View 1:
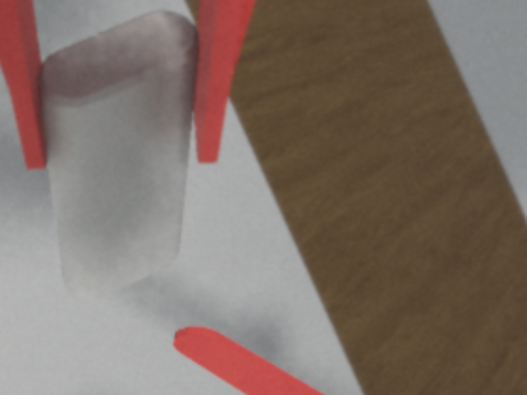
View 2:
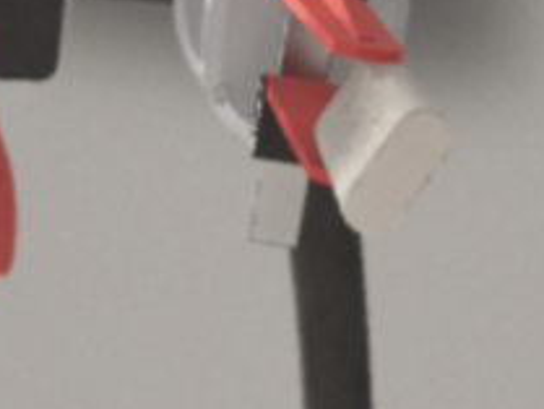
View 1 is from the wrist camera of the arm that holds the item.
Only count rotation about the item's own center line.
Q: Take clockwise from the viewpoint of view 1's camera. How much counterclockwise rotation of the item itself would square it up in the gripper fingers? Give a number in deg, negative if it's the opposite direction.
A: -25.7
